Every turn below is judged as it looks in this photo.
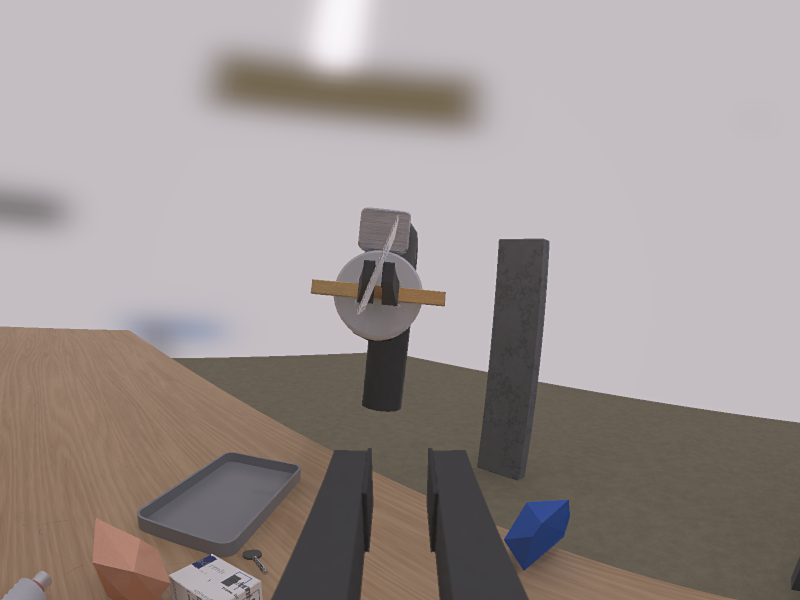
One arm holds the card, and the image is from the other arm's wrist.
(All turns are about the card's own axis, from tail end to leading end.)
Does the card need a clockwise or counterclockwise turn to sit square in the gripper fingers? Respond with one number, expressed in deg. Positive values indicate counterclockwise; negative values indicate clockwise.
+17
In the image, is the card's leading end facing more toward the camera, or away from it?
toward
